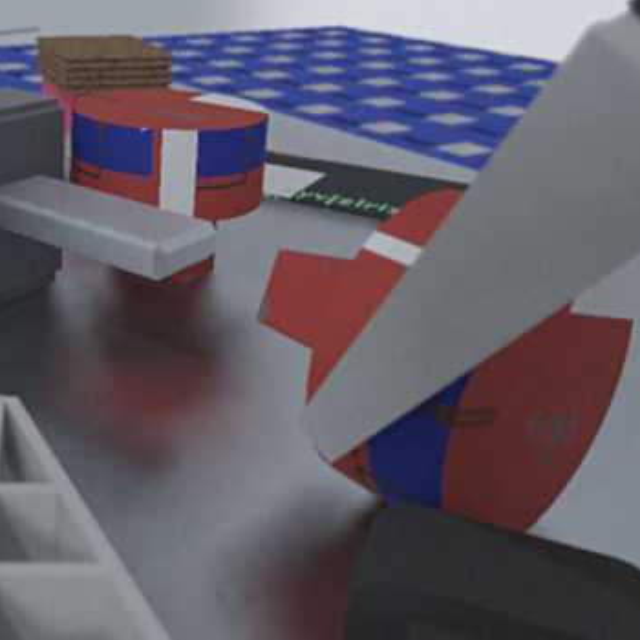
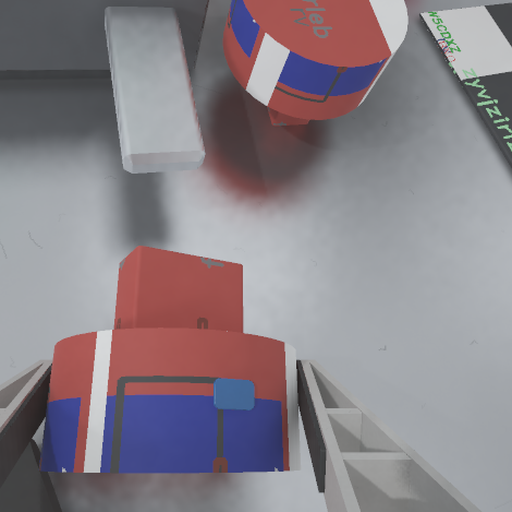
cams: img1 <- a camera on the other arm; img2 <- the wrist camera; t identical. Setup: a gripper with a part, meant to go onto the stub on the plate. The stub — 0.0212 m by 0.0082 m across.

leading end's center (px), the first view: (310, 289)
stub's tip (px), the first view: (191, 252)
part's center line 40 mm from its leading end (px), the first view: (512, 383)
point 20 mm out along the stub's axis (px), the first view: (277, 279)
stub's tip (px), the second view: (165, 167)
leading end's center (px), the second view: (181, 263)
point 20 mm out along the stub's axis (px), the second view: (177, 237)
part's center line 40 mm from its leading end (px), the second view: (174, 441)
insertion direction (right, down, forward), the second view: [-0.19, -0.90, 0.39]
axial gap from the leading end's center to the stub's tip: 27 mm
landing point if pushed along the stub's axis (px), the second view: (165, 167)
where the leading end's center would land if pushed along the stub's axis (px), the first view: (191, 253)

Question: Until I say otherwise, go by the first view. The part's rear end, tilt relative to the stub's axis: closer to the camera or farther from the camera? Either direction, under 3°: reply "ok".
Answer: closer

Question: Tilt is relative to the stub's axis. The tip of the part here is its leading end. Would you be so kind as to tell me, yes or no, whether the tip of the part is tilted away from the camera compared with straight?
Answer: Yes

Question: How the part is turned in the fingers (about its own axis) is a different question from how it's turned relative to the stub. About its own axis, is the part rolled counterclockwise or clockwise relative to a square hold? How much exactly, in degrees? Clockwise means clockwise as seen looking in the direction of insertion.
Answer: clockwise, 29°

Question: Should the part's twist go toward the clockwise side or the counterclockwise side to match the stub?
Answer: counterclockwise

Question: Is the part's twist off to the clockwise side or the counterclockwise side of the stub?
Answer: clockwise

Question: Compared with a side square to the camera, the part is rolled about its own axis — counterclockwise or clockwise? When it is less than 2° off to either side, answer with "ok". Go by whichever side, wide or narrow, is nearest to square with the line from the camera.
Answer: counterclockwise

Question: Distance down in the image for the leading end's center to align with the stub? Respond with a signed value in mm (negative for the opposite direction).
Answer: 0
